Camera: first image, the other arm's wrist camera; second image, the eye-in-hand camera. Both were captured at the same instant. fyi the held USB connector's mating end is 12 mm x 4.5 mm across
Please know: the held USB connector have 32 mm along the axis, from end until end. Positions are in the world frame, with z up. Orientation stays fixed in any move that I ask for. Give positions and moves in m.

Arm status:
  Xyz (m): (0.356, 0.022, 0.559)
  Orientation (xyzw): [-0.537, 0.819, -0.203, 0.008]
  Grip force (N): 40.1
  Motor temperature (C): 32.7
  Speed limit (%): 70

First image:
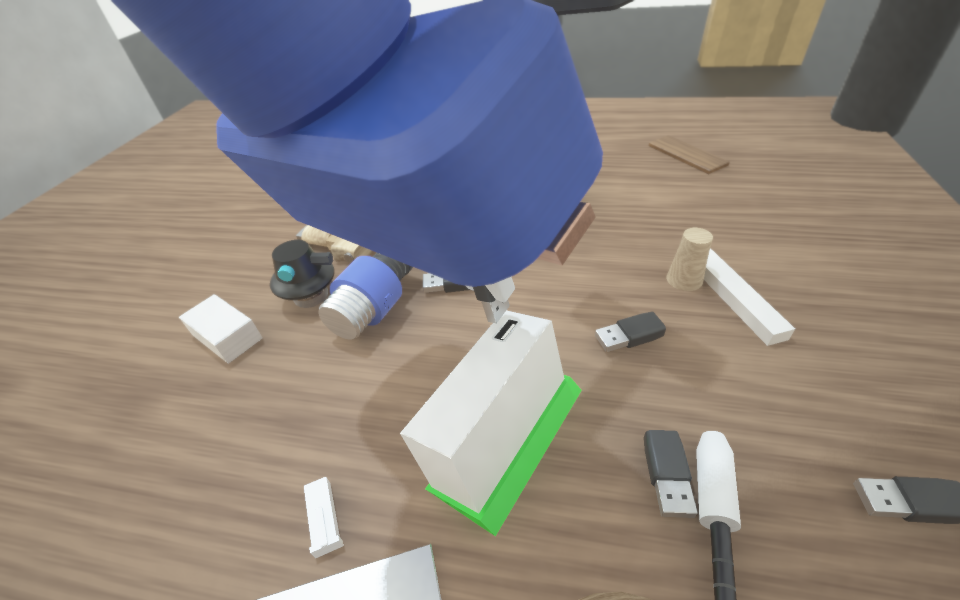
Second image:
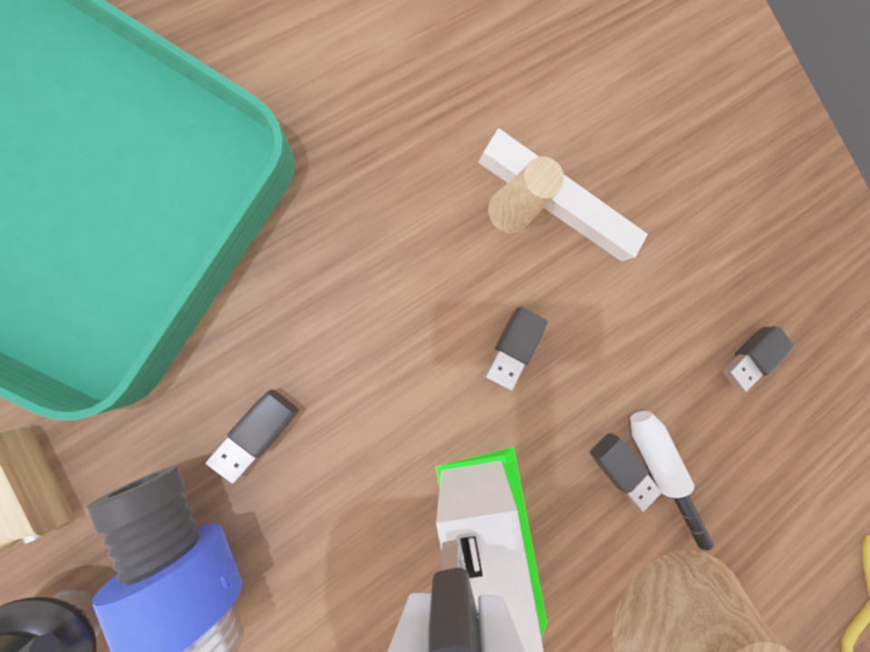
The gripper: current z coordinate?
0.559 m
